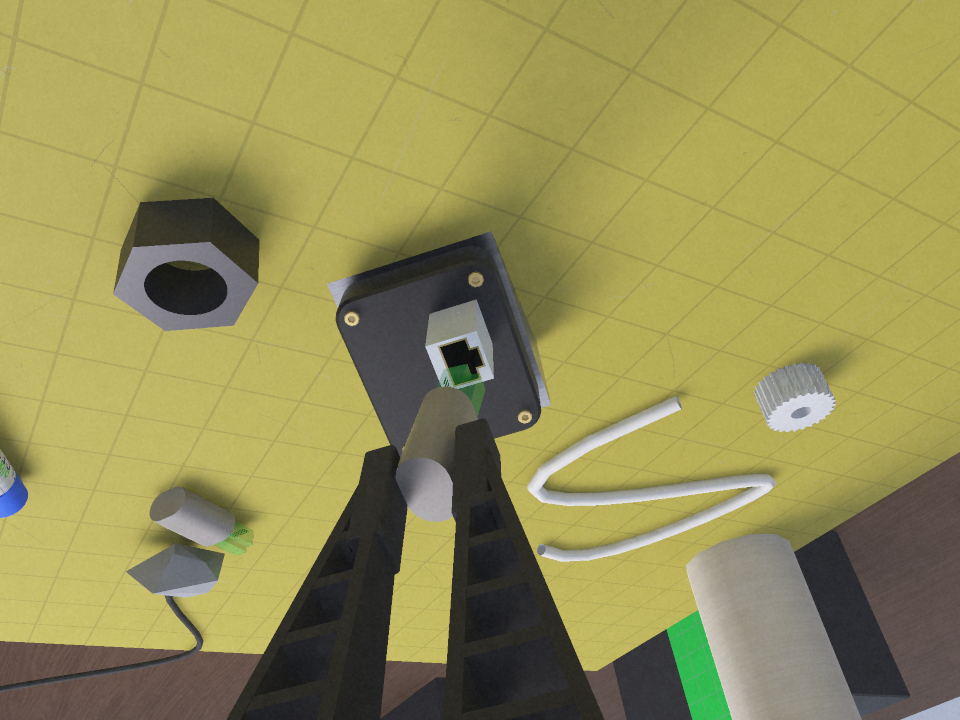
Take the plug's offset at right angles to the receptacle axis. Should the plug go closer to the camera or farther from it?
Closer
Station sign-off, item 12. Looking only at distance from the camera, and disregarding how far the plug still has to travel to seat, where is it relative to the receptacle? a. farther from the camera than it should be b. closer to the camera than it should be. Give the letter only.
a
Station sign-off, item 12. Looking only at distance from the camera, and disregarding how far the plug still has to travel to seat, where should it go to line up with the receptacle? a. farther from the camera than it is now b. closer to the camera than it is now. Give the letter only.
b
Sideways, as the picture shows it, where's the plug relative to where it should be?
Too far right
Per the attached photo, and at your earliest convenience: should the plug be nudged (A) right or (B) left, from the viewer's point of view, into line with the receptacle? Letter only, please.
B
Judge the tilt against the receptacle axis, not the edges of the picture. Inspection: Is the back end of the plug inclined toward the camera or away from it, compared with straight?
The back end is inclined 4° away from the camera.
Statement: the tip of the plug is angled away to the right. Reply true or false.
true
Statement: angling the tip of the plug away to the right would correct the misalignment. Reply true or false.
false
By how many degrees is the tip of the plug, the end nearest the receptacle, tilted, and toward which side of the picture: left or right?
9° to the right
